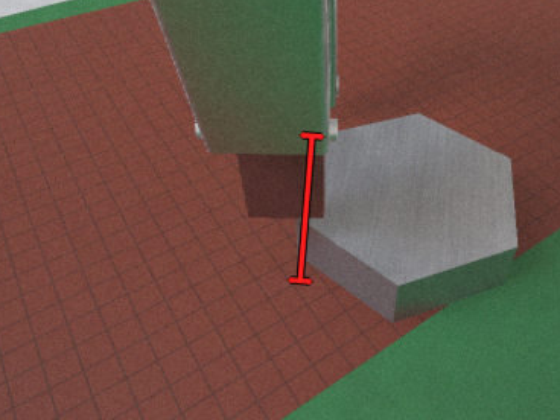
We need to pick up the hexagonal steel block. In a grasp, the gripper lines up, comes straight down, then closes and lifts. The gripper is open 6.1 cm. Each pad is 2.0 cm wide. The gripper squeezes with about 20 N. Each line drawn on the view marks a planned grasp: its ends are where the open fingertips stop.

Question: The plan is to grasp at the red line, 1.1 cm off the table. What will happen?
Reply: It slips out of the fingers as they lift.
